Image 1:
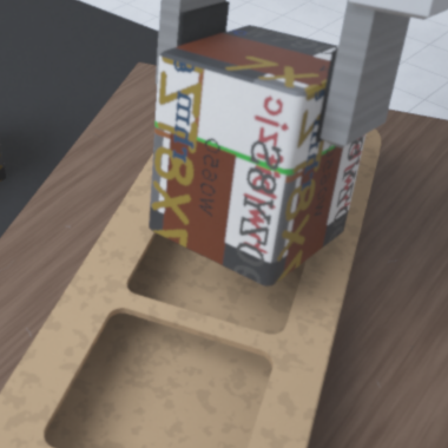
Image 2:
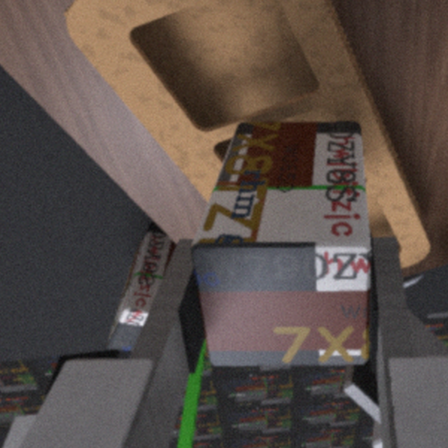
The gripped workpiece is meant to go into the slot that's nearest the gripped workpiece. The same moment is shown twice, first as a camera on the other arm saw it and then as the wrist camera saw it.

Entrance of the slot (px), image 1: (222, 258)
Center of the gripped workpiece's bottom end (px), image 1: (246, 230)
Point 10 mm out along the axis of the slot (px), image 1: (225, 232)
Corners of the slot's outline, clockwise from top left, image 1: (175, 193), (316, 228), (281, 338), (121, 290)
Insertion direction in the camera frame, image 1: [0.03, 0.75, 0.66]
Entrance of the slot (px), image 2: (293, 166)
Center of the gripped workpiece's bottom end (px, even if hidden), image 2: (301, 171)
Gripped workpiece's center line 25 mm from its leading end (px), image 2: (294, 227)
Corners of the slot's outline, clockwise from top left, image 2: (208, 145), (329, 103), (369, 184), (263, 218)
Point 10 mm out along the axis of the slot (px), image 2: (294, 188)
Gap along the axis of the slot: 8 mm
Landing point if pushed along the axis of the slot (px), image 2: (300, 153)
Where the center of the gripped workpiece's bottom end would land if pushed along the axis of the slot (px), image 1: (243, 251)
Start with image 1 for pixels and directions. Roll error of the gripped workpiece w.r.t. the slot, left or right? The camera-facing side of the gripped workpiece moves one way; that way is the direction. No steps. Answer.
Left
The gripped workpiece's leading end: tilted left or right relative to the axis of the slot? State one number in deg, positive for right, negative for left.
-1
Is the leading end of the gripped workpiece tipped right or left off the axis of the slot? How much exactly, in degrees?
1° left
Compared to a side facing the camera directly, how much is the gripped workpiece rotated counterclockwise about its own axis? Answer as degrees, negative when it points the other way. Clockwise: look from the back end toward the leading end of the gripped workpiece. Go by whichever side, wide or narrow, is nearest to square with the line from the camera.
-30
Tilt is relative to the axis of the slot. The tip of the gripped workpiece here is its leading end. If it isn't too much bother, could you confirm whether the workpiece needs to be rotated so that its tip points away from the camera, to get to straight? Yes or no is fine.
Yes
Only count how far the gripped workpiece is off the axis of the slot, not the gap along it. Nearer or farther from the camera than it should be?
farther
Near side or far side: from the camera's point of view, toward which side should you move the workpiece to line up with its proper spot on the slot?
Near side
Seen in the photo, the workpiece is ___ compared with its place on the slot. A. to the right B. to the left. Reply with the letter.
A
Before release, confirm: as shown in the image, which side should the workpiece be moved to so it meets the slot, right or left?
Left
